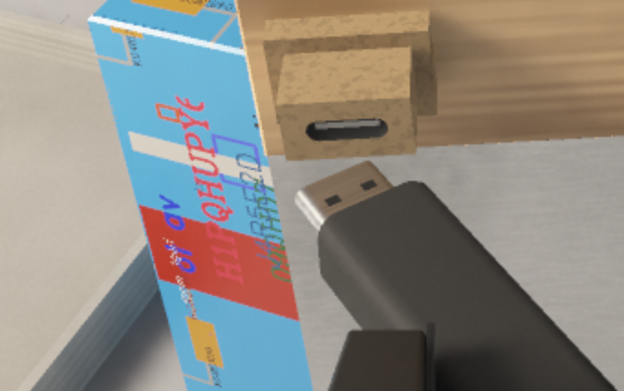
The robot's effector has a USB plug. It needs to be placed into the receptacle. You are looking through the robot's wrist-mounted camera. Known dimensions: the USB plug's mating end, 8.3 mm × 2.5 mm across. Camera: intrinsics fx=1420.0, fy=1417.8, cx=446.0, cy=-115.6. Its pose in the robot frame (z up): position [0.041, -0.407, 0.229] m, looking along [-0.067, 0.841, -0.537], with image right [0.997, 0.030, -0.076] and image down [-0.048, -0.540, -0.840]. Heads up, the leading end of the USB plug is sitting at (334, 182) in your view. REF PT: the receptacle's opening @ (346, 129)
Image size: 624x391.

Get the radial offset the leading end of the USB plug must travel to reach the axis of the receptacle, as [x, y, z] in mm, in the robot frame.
[-0.3, 0.0, -5.8]

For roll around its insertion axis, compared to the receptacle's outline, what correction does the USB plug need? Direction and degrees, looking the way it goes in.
Counterclockwise 4°

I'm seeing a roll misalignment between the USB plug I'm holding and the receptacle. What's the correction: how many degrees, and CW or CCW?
4° CCW

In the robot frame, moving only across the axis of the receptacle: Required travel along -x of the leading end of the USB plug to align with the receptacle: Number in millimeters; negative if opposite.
0.3

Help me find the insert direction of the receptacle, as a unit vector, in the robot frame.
[-0.03, 1.00, 0.00]

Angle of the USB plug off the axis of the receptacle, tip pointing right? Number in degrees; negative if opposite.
-32

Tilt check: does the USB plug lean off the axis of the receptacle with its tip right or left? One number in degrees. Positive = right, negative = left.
-32

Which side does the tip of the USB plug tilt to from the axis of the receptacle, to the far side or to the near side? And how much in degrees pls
far side, 7°

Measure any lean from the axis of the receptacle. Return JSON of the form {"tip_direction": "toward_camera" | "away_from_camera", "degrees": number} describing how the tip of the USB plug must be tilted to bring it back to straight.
{"tip_direction": "toward_camera", "degrees": 7}

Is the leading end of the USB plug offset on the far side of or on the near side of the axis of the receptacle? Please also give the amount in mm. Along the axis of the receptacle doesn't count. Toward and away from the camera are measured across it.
near side, 5.7 mm

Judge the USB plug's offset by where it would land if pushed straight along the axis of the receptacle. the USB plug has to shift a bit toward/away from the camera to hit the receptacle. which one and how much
away, 5.7 mm

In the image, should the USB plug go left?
No

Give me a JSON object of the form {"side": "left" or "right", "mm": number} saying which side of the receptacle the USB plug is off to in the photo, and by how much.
{"side": "left", "mm": 0.8}
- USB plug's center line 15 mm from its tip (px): (419, 283)
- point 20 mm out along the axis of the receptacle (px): (333, 280)
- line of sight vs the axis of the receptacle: 43°
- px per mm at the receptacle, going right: 9.8
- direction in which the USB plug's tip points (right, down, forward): [-0.54, -0.41, 0.74]
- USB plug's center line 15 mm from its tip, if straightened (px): (321, 311)
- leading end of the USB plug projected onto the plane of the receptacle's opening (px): (343, 86)
